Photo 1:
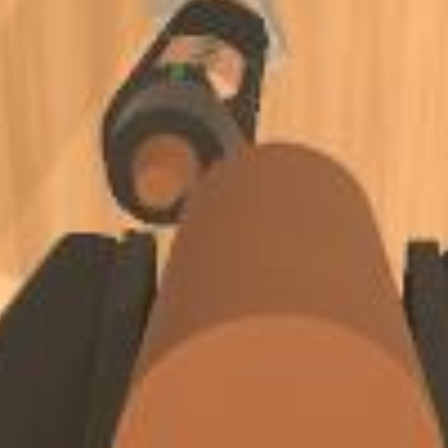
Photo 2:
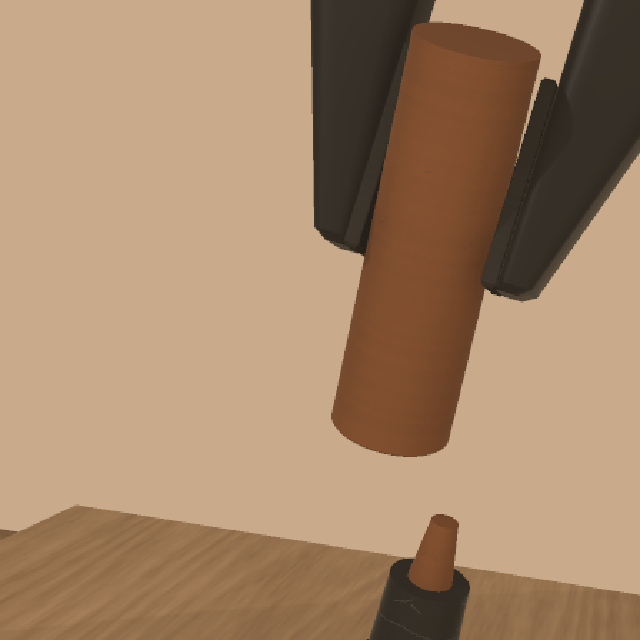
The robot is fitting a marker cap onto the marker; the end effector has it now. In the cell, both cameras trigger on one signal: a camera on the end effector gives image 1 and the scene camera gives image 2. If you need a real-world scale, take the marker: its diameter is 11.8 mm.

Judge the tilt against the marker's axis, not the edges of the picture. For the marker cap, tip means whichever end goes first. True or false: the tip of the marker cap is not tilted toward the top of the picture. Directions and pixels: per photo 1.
True
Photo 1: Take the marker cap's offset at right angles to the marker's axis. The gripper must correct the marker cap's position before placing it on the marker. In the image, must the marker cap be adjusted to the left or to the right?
To the left
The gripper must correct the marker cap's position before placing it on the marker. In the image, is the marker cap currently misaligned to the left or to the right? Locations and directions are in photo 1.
To the right
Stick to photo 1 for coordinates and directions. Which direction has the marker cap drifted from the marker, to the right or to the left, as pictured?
It has drifted to the right.
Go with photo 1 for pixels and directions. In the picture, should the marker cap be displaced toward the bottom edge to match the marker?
No
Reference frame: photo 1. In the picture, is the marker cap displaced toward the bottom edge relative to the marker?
Yes
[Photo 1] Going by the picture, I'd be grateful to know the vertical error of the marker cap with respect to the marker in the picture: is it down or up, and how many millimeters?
Down, 2.2 mm
